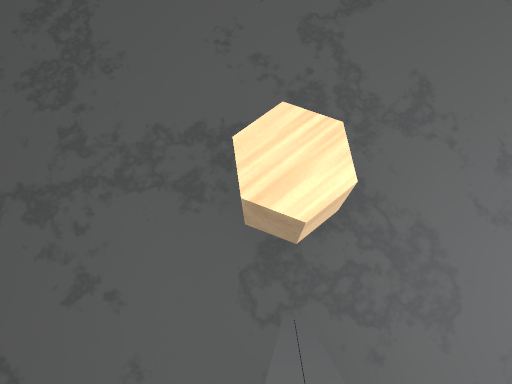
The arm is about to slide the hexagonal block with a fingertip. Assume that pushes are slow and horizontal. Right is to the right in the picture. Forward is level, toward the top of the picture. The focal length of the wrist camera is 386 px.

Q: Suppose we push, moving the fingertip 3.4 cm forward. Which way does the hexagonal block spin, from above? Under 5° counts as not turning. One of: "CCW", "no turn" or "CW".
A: no turn

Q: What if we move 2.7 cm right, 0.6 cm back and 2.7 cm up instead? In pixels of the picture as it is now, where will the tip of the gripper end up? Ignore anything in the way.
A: (423, 361)

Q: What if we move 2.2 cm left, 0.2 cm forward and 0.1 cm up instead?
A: (218, 321)

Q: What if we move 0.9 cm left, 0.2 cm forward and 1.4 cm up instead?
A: (263, 321)

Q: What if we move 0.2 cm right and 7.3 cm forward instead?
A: (291, 112)

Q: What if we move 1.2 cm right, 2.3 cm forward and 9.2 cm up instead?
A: (500, 84)
